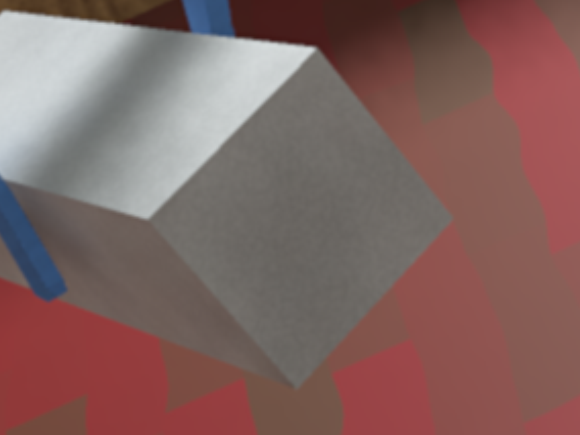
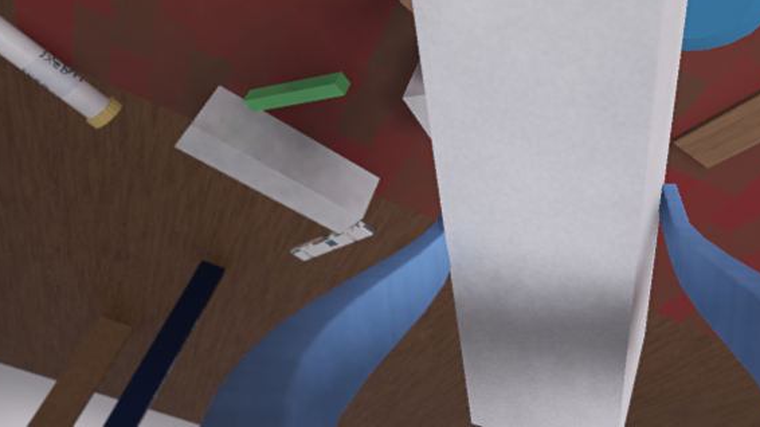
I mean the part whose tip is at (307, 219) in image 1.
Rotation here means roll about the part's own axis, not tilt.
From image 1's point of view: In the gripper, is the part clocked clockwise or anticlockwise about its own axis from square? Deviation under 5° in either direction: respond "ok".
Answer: Anticlockwise
